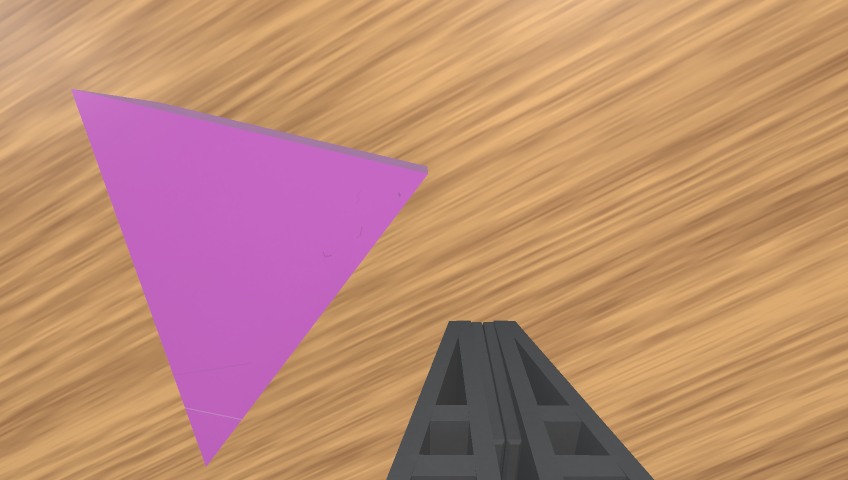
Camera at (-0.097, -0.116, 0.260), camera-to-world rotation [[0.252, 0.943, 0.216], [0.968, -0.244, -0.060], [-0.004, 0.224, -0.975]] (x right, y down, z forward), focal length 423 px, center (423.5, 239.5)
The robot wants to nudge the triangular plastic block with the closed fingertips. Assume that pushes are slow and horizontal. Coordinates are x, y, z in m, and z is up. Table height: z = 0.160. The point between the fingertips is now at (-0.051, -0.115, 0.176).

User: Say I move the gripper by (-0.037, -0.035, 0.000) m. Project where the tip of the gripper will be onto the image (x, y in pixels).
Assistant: (274, 231)

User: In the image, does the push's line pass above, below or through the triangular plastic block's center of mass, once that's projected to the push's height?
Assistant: Above it

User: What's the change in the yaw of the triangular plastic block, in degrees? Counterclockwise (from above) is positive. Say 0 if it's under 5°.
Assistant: 31

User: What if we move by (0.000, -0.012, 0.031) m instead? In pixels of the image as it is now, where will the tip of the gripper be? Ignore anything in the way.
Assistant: (425, 472)
